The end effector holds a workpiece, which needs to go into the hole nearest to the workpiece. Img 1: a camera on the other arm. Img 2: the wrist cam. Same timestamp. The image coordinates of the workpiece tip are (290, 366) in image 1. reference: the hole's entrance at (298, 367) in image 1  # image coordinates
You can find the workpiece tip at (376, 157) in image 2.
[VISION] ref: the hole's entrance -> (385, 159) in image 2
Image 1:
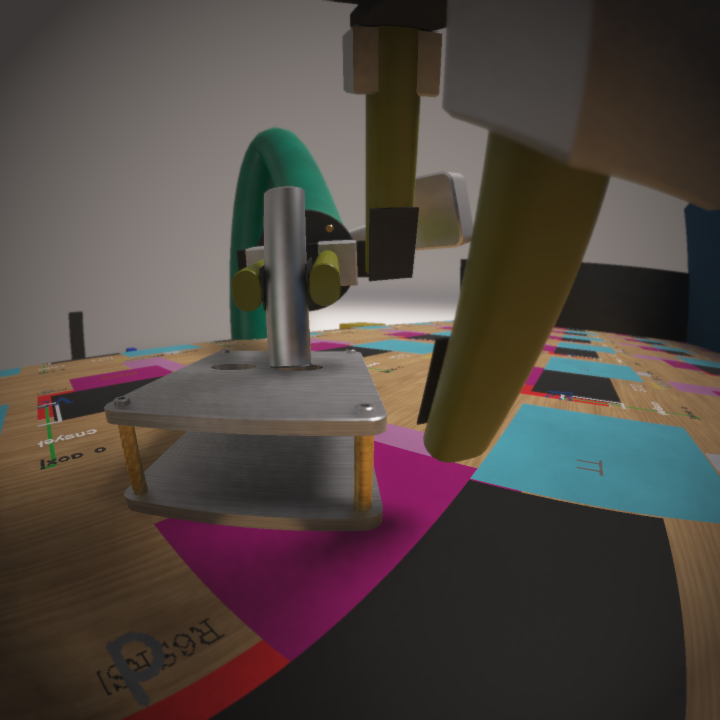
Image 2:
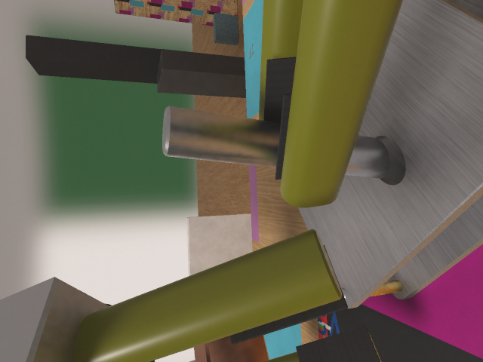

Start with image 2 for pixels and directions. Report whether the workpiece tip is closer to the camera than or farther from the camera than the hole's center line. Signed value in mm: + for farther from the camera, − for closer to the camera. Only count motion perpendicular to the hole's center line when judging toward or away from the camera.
3.5
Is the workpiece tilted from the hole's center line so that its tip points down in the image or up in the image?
down
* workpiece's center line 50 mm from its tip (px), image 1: (284, 241)
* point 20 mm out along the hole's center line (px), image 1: (298, 317)
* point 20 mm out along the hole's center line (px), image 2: (335, 160)
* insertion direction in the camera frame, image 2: [0.95, -0.02, 0.31]
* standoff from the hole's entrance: 0.7 mm
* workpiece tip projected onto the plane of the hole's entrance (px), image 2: (378, 157)
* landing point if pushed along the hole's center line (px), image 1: (290, 368)
